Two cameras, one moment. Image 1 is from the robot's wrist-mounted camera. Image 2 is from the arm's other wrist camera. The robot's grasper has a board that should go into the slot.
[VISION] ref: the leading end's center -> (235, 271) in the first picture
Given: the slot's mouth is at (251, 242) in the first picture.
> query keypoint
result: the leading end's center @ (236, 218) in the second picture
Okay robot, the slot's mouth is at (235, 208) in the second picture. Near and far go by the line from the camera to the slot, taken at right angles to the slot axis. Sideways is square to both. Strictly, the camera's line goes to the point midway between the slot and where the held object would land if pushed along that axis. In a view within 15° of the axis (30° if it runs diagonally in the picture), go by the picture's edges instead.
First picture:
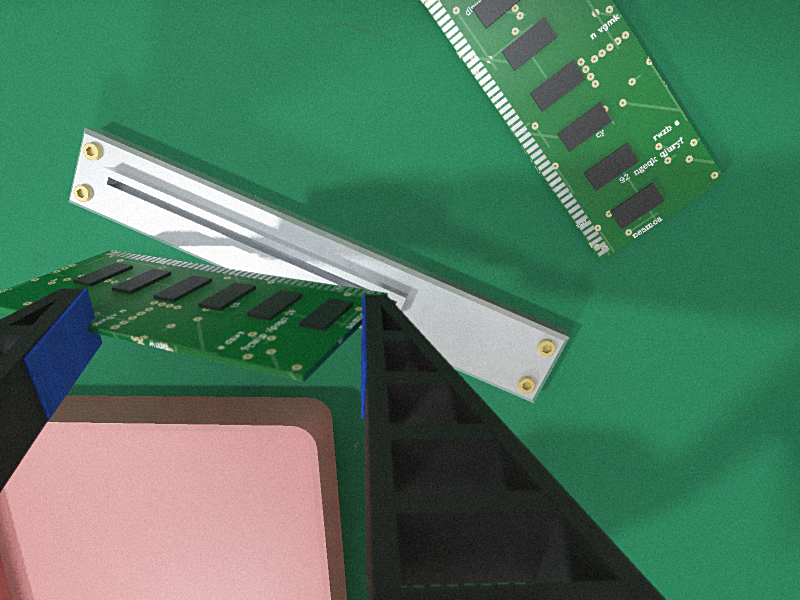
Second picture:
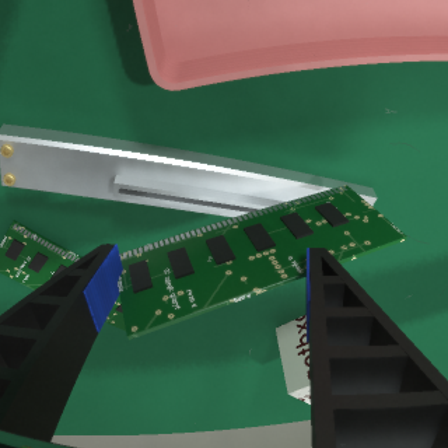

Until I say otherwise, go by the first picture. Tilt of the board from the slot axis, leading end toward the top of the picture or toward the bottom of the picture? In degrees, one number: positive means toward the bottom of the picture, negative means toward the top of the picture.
-2
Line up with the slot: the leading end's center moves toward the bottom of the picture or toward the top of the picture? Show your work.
Leading end at (235, 271), slot at (251, 242)
Gap along the axis ≈ 12.7 mm
Pushed straight in, it lands at (252, 262)
Its miss has a component of 18.4 px toward the bottom of the picture
Scale that way ≈ 3.34 px/mm
Offset = 18.4 / 3.34 = 5.5 mm
Final answer: up
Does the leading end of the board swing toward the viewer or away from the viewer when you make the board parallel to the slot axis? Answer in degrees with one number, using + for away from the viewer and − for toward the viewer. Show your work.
If it were straight, the board would be seen about 26° from end-on
It's seen about 45° from end-on
Its rear end leans 45 - 26 = 19° away from the viewer, so its leading end points toward the viewer
Final answer: 19
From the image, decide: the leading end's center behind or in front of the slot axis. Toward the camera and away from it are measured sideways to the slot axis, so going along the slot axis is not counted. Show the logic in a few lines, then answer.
The first picture: leading end at (235, 271), slot at (251, 242)
The second picture: leading end at (236, 218), slot at (235, 208)
Let g be the gap along the axis, d the offset away from the first picture's camera, and s the offset downward in the first picture
s ≈ 5.5 mm
In the first picture it looks 7.4 mm out along the axis: 0.4 g + 0.92 d - 0.04 s = 7.4
In the second picture it looks 3.8 mm out along the axis: 0.66 g - 0.35 d - 0.67 s = 3.8
Solving: g = 12.8 mm, d = 2.7 mm
Final answer: behind
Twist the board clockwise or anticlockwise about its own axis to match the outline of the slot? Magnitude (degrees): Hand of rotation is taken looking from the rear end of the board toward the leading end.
clockwise, 21°
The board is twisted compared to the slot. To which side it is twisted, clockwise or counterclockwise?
Counterclockwise
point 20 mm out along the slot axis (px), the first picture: (223, 254)
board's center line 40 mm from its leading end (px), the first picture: (119, 334)
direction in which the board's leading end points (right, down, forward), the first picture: [0.37, -0.39, 0.84]
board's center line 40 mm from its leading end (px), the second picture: (278, 283)
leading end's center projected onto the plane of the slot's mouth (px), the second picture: (234, 196)
